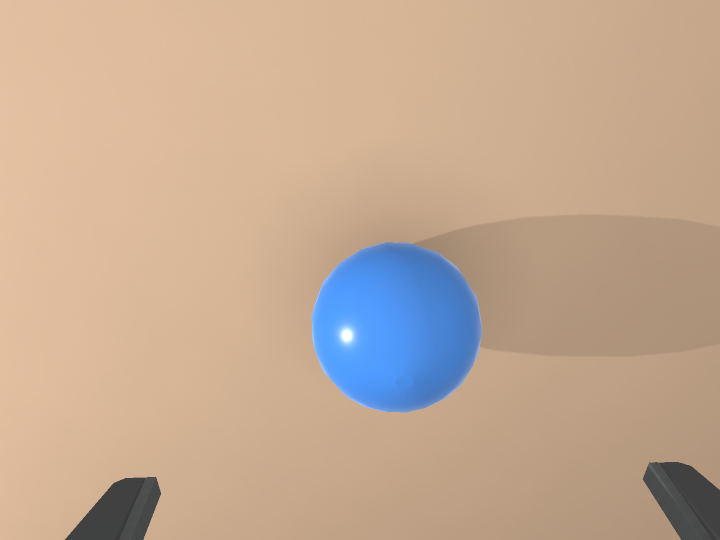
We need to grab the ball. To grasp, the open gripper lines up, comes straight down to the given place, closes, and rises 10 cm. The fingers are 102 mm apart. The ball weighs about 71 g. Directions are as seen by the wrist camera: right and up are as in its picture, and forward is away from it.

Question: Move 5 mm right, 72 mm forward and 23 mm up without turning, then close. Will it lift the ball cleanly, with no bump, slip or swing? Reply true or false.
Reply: true

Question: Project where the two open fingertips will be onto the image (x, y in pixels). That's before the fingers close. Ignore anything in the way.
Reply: (256, 330) and (540, 323)

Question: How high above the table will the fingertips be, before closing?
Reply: 34 mm

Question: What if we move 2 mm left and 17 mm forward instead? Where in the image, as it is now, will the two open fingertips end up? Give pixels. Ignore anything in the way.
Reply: (181, 452) and (597, 441)

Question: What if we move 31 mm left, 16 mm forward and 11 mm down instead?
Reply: (58, 499) and (480, 486)

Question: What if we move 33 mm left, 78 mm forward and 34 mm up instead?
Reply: (158, 298) and (433, 291)

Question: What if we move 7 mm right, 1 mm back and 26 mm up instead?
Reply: (193, 358) and (684, 346)

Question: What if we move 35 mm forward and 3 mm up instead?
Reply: (210, 417) and (572, 407)

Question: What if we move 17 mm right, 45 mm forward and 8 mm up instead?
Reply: (275, 390) and (612, 381)

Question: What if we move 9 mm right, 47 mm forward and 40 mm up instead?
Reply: (250, 285) and (583, 278)

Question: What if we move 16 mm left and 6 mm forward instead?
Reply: (99, 471) and (556, 458)
